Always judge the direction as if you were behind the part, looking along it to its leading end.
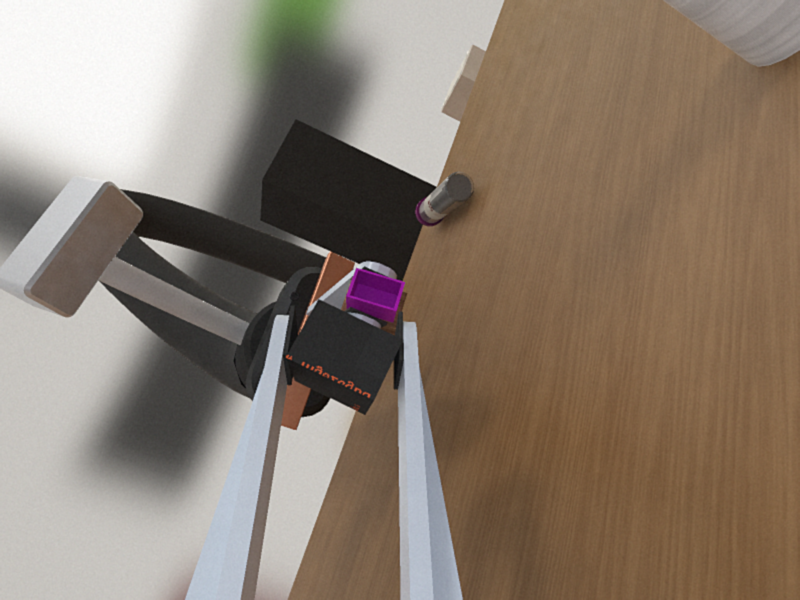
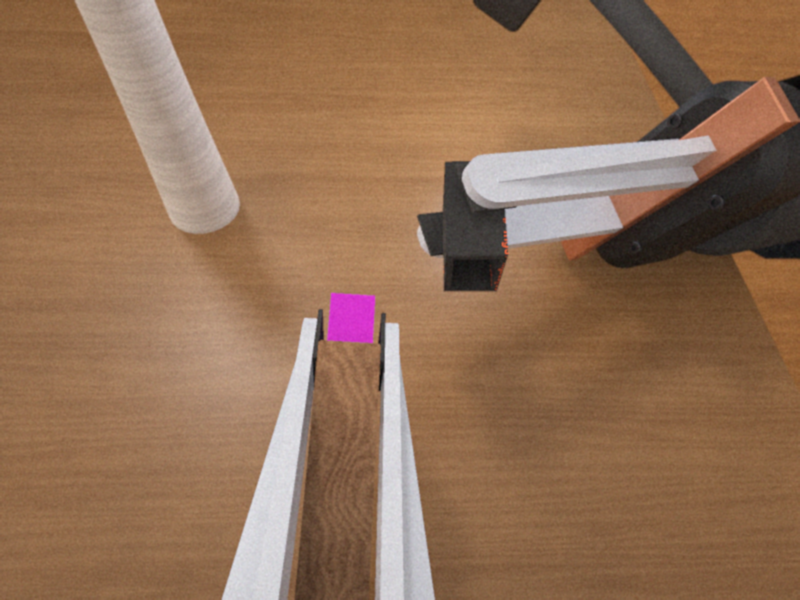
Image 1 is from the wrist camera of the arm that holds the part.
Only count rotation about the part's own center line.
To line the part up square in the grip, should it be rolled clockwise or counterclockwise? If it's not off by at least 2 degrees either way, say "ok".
counterclockwise
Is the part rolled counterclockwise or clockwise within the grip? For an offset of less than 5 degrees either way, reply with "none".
clockwise
